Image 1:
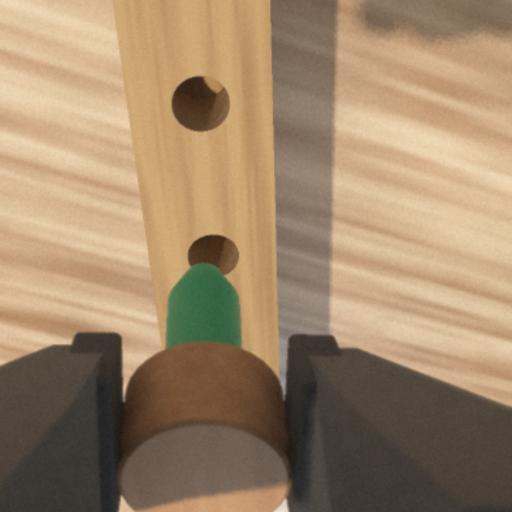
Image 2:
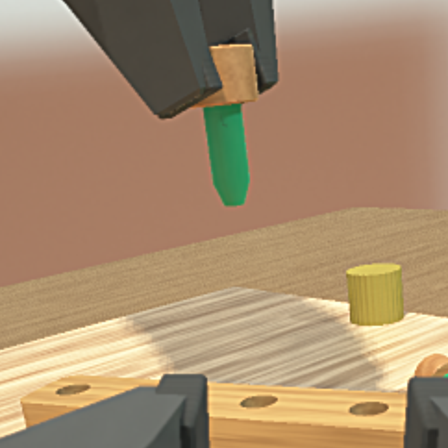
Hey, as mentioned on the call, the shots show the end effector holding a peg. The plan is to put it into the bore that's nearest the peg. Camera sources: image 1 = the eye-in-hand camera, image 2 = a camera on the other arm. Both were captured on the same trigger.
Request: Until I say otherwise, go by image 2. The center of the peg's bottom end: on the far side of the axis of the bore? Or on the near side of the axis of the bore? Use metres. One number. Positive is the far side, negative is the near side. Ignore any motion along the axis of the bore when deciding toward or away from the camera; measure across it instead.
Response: 0.0001
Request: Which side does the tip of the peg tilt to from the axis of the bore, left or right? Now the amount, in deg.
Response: 0°
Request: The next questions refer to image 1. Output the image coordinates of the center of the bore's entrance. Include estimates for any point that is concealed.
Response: (200, 104)
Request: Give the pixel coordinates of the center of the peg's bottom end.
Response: (203, 278)
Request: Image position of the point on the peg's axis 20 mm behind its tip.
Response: (203, 371)
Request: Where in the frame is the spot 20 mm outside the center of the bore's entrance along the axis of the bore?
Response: (201, 155)
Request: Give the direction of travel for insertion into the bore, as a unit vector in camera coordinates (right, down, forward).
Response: [-0.01, -0.67, 0.74]
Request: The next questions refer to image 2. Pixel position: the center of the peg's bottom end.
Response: (234, 205)
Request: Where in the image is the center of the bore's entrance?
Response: (258, 401)
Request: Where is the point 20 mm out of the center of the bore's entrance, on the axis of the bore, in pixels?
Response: (250, 335)
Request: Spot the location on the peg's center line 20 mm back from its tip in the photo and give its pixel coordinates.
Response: (224, 126)
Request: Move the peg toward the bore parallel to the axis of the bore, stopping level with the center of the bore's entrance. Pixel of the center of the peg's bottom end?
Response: (259, 401)
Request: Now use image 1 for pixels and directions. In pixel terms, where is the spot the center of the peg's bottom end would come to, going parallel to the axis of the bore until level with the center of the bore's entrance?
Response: (201, 104)
